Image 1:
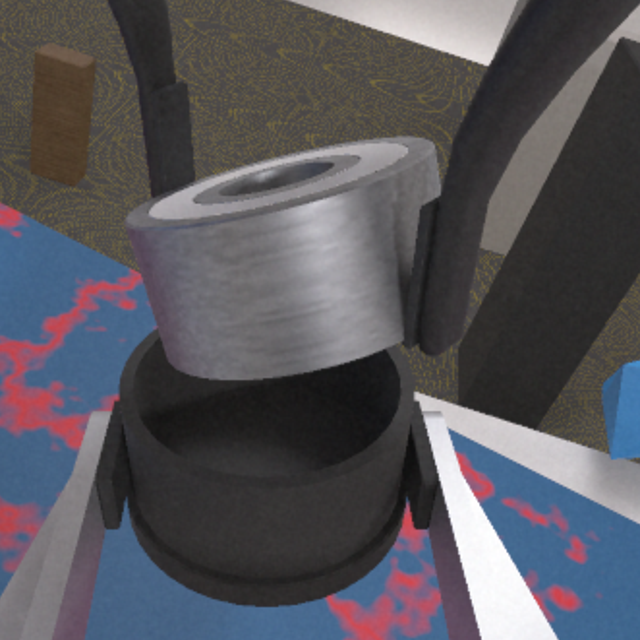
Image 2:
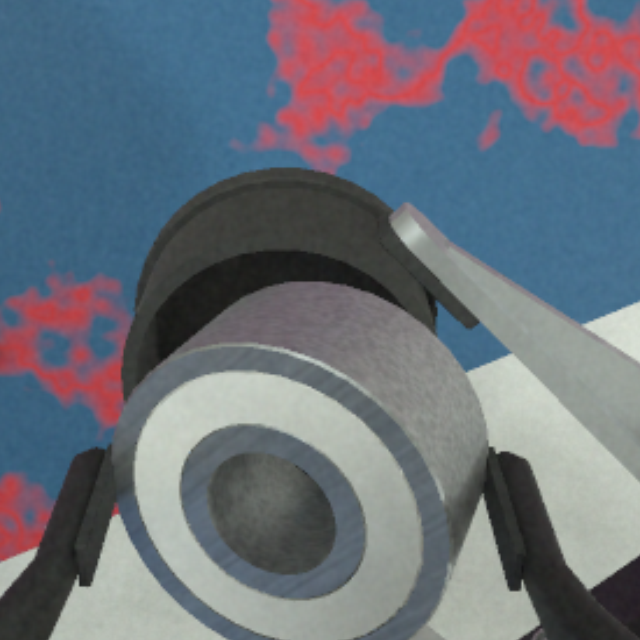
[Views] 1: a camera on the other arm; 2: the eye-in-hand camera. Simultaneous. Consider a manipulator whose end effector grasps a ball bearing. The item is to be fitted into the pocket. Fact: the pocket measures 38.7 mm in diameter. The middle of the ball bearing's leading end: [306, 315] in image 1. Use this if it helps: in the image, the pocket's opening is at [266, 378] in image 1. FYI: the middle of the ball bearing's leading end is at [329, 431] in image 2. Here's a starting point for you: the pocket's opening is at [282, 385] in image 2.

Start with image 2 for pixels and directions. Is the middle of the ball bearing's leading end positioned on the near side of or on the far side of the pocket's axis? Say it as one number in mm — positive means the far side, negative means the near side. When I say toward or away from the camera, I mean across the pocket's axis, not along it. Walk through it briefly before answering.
Image 2: leading end at [329, 431], pocket at [282, 385]
Image 1: leading end at [306, 315], pocket at [266, 378]
Let g be the gap along the axis, d the offset away from image 2's camera, and s the offset to the right in image 2
s ≈ 5.8 mm
In image 2 it looks 5.2 mm out along the axis: 0.5 g + 0.86 d - 0.04 s = 5.2
In image 1 it looks 8.3 mm out along the axis: 0.77 g - 0.45 d - 0.45 s = 8.3
Solving: g = 13.3 mm, d = -1.4 mm
Final answer: -1.4
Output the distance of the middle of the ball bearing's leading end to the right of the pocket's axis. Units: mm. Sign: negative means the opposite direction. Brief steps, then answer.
Leading end at [329, 431], pocket at [282, 385]
Gap along the axis ≈ 13.4 mm
Pushed straight in, it lands at [327, 375]
Its miss has a component of 44.3 px right
Scale that way ≈ 7.58 px/mm
Offset = 44.3 / 7.58 = 5.8 mm
Final answer: 5.8
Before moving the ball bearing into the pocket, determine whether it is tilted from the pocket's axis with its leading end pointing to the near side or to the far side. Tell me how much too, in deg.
far side, 2 deg
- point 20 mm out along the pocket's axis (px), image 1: [266, 258]
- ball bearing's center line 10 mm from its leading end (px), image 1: [289, 240]
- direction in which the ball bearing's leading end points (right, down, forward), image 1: [0.23, 0.88, 0.42]
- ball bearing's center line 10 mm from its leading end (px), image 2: [297, 475]
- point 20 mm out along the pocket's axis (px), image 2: [278, 474]
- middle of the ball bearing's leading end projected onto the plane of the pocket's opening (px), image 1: [303, 392]
